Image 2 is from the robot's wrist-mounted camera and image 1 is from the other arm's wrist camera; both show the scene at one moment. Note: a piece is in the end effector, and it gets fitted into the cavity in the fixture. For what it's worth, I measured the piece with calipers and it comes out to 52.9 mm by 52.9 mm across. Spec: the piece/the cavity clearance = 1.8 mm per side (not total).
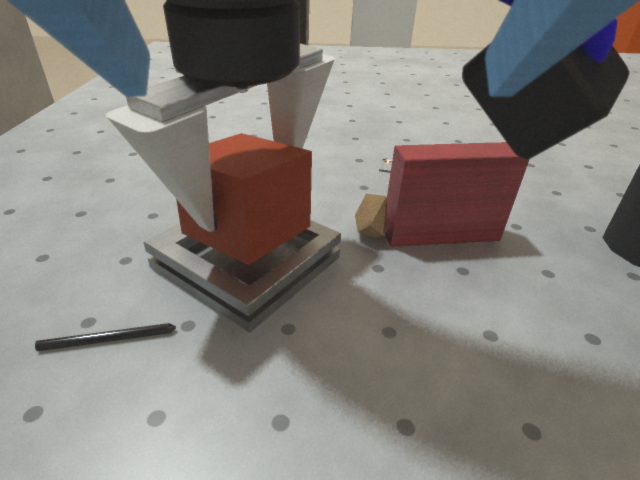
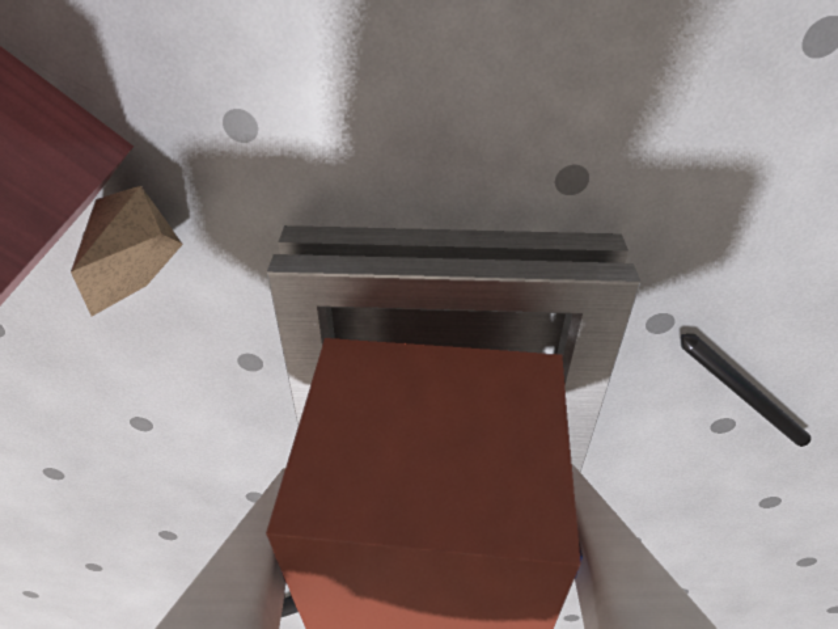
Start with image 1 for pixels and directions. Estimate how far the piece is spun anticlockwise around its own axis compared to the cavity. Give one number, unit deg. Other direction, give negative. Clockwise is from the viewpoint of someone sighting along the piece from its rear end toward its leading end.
1
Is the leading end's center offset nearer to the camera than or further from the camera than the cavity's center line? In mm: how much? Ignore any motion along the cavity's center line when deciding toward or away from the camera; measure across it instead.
Further, 2.0 mm
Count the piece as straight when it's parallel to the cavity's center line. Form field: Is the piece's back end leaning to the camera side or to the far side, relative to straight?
The back end leans 5° to the far side.
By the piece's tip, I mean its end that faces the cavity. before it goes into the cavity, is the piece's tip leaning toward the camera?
yes
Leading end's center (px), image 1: [247, 230]
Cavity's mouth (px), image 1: [248, 238]
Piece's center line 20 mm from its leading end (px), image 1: [245, 198]
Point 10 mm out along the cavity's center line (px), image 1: [247, 224]
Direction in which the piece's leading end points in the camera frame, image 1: [-0.01, 0.85, 0.52]
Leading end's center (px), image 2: [439, 416]
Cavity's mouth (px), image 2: [444, 397]
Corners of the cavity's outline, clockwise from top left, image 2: [324, 311], [574, 318], [539, 466], [343, 459]
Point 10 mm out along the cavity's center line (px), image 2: [444, 428]
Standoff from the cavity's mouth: 4.8 mm
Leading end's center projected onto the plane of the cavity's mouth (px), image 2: [440, 402]
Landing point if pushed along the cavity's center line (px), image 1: [247, 236]
